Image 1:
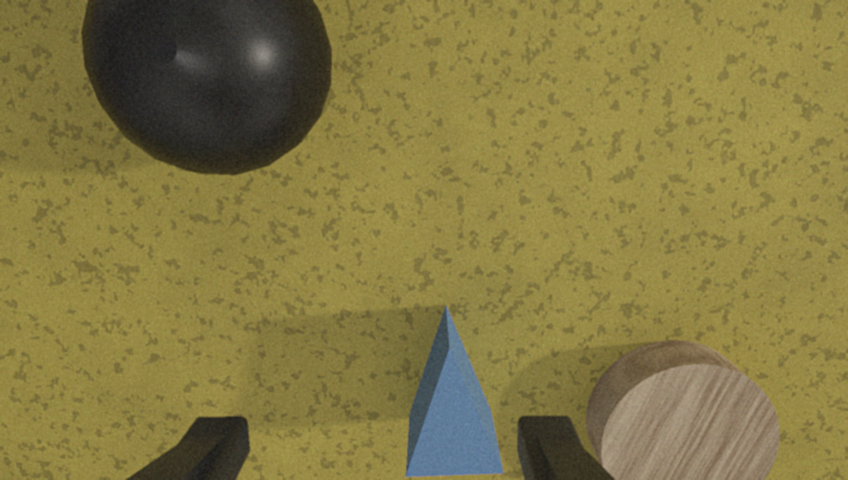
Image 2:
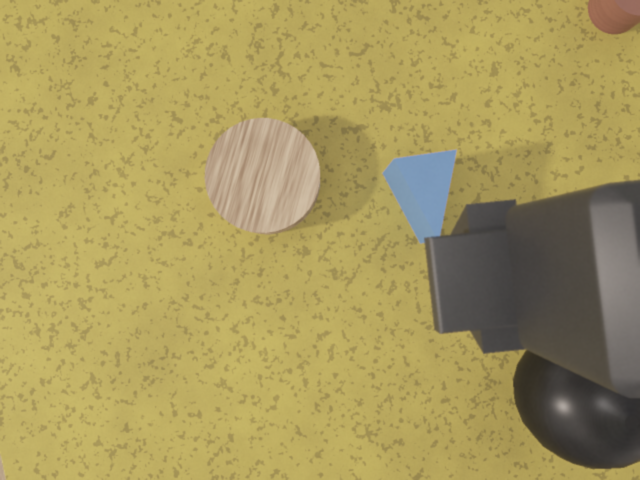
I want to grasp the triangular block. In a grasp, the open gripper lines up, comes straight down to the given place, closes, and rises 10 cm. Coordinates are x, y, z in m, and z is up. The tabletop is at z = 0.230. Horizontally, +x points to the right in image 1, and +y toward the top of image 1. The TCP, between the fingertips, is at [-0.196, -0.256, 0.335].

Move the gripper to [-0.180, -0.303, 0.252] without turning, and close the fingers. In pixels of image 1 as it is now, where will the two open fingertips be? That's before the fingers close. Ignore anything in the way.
[368, 420] and [521, 420]

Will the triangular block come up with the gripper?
Yes.

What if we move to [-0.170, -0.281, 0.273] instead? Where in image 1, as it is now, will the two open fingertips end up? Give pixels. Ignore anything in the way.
[390, 394] and [564, 394]

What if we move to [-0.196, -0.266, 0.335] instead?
[253, 473] and [515, 473]

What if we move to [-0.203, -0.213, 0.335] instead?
[202, 237] and [493, 235]

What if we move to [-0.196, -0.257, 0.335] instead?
[249, 435] and [516, 434]
